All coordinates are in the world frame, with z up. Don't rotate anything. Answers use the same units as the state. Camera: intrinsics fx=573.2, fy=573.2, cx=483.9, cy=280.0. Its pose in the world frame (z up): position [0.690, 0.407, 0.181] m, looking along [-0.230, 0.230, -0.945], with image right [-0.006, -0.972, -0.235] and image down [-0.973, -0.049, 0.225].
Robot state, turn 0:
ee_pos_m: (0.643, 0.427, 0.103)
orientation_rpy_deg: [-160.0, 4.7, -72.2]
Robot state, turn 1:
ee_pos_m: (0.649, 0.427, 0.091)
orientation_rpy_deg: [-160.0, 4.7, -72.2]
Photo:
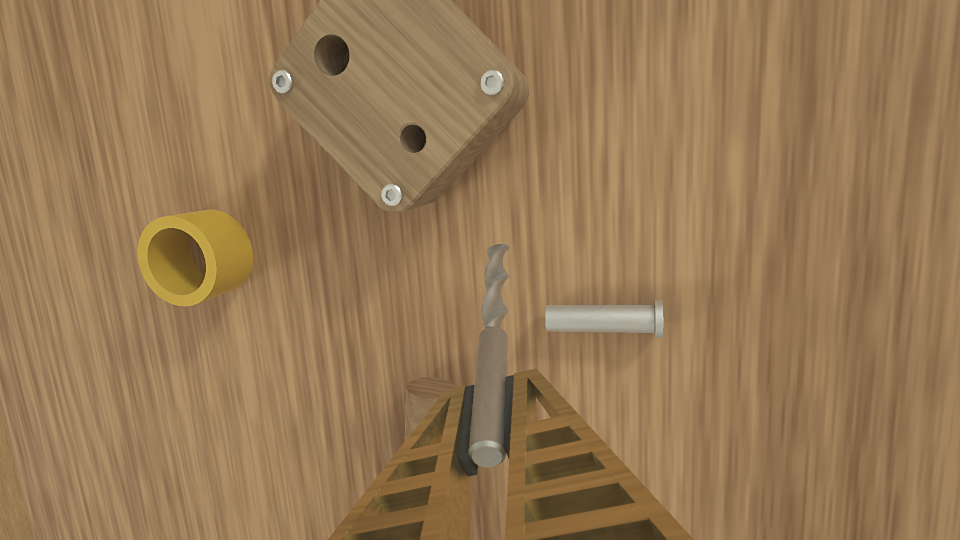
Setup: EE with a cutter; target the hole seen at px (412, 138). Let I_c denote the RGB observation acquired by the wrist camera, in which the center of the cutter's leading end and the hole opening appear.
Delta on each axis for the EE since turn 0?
(0.006, 0.000, -0.012)
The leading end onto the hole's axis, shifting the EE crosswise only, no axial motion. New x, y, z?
(0.675, 0.452, 0.091)
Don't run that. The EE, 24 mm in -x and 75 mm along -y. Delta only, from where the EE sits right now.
(-0.024, -0.075, 0.000)
